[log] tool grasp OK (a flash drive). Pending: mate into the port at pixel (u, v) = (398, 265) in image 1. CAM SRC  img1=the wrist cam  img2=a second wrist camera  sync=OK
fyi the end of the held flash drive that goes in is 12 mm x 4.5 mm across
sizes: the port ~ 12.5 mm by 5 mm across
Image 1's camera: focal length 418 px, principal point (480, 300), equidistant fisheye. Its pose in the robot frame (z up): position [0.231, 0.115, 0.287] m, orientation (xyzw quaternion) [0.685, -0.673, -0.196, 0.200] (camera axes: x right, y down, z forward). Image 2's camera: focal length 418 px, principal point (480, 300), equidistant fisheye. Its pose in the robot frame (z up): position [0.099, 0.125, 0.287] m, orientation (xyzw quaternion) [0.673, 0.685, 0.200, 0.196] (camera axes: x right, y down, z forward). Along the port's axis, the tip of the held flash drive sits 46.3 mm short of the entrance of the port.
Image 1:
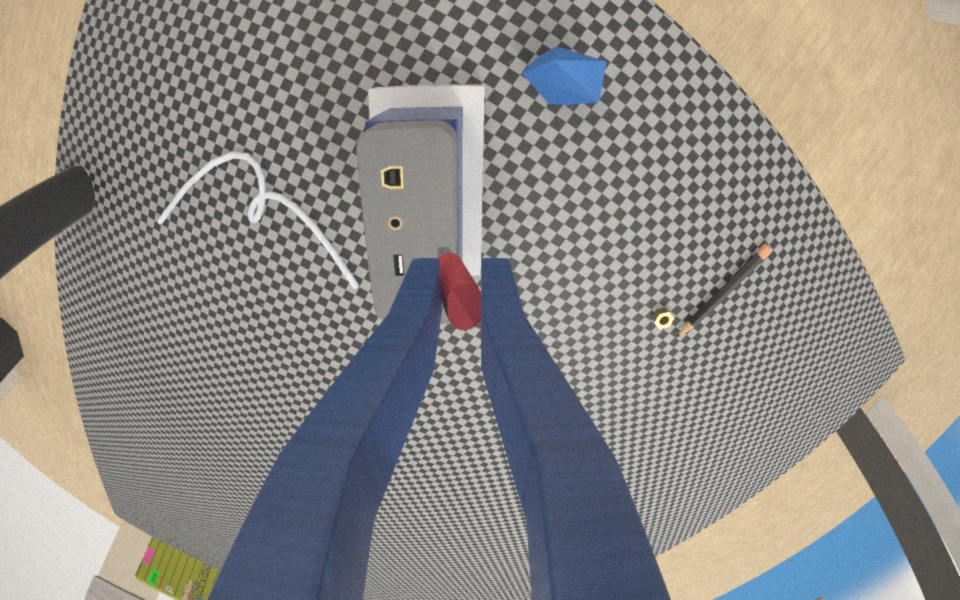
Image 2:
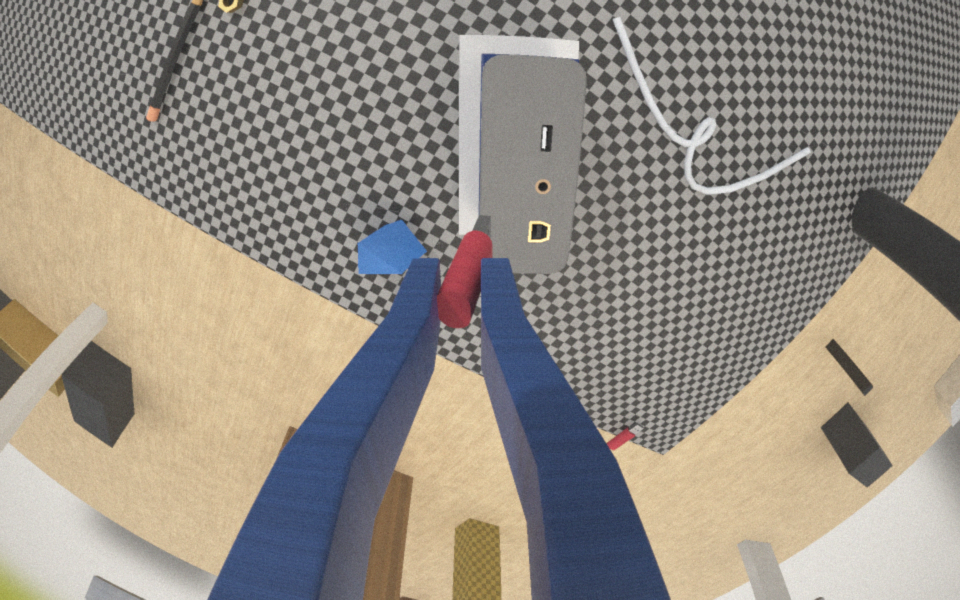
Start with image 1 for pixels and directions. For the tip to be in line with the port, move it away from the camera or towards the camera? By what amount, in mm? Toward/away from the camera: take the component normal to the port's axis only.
away, 33 mm

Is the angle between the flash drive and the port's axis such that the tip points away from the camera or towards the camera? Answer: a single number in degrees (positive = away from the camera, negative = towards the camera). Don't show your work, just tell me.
+13

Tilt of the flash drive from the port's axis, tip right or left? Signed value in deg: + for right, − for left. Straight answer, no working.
-9

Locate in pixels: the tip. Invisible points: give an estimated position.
(443, 262)

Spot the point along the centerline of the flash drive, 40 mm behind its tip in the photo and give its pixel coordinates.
(463, 302)

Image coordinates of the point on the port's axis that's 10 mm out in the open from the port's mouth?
(395, 274)

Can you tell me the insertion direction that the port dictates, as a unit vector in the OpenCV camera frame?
[0.00, -0.54, 0.84]

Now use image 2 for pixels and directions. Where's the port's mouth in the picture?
(546, 138)

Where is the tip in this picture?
(485, 229)

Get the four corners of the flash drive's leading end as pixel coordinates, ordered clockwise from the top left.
(478, 214), (491, 215), (491, 243), (479, 242)

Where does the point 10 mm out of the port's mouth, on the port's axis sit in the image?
(550, 142)

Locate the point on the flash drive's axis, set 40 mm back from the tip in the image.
(456, 302)

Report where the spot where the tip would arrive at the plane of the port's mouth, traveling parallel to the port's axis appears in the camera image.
(484, 190)

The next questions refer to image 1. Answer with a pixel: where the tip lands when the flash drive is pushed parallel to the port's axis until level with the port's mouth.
(451, 217)
